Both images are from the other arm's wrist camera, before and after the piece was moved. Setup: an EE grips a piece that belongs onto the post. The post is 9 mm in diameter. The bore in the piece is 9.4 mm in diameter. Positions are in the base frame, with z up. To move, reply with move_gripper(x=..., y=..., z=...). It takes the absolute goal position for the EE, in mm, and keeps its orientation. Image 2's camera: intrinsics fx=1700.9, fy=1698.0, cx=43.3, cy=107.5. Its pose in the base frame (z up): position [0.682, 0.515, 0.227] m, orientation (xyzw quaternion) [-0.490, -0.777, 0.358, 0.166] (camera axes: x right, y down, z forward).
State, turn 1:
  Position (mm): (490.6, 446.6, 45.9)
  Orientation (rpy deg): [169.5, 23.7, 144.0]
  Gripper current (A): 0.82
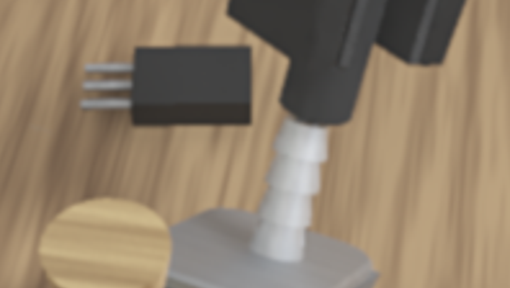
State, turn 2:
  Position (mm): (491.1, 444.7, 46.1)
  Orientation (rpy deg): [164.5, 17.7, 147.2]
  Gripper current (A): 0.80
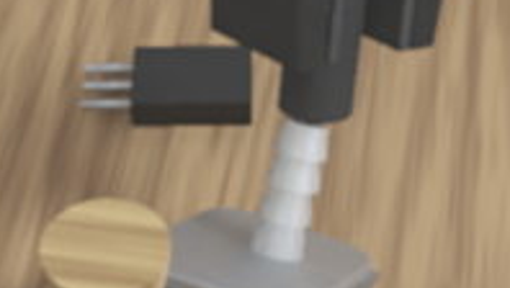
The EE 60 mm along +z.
move_gripper(x=491.1, y=444.7, z=106.1)
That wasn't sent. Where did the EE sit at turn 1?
(490.6, 446.6, 45.9)
